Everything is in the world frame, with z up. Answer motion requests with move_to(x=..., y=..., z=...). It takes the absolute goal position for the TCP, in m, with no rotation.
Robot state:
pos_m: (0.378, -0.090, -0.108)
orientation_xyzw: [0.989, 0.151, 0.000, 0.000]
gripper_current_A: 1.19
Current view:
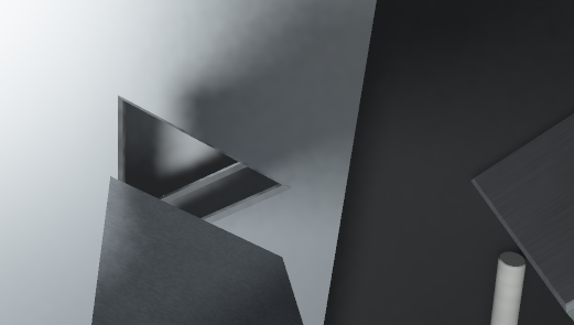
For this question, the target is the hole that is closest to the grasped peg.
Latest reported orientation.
[0.989, 0.151, 0.000, 0.000]
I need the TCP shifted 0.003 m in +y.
move_to(x=0.378, y=-0.087, z=-0.108)
